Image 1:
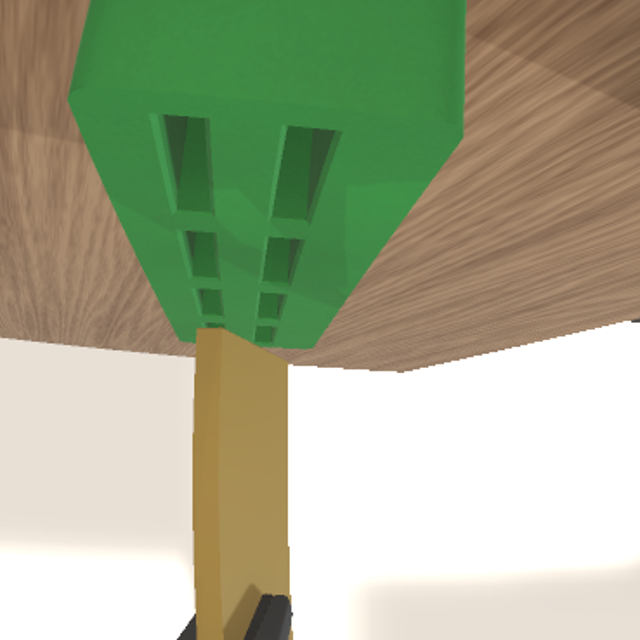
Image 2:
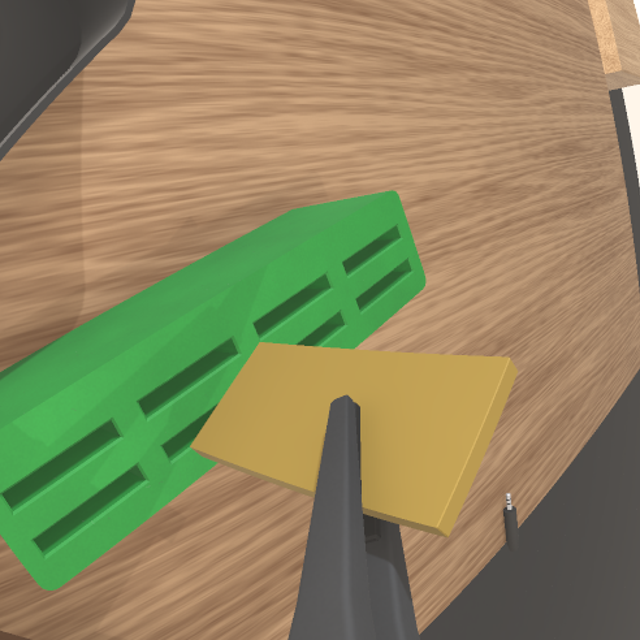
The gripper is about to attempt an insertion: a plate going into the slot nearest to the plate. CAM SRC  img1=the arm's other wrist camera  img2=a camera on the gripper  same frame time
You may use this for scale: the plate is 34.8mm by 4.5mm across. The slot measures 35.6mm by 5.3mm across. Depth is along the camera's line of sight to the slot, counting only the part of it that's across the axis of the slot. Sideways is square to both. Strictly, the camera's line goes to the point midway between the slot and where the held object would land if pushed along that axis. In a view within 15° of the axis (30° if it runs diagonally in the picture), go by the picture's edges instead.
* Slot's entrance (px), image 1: x=279, y=264
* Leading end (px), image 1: x=247, y=346
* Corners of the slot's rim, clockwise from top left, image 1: x=268, y=237, x=301, y=240, x=287, y=285, x=261, y=284
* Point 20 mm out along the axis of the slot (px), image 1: x=274, y=374
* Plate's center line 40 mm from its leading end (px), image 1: x=247, y=571
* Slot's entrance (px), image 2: x=191, y=376
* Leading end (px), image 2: x=230, y=397
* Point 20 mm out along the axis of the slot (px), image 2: x=232, y=383
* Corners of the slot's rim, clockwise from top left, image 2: x=139, y=402, x=232, y=338, x=239, y=353, x=147, y=418
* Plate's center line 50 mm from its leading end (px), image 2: x=370, y=426
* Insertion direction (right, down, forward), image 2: [-0.75, 0.10, 0.65]
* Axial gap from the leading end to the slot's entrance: 15.2 mm
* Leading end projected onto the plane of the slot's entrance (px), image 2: x=199, y=391
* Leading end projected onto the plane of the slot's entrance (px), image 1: x=251, y=263
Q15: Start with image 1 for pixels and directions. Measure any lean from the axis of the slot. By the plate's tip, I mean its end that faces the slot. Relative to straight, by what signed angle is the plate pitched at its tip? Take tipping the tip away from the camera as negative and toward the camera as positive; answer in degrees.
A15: -2°
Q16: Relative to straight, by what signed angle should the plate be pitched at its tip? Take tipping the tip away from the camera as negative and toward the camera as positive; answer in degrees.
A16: +2°
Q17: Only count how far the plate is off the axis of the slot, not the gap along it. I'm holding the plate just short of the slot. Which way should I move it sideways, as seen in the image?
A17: Right.
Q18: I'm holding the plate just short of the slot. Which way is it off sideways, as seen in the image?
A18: Left.
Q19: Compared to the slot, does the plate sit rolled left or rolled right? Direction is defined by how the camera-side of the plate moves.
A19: Left
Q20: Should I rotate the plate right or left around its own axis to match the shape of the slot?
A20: Right
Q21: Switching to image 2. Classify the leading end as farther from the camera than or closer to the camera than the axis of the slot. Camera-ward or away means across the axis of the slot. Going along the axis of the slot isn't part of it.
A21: Farther
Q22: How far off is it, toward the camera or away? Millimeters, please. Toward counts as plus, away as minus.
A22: -3.5 mm
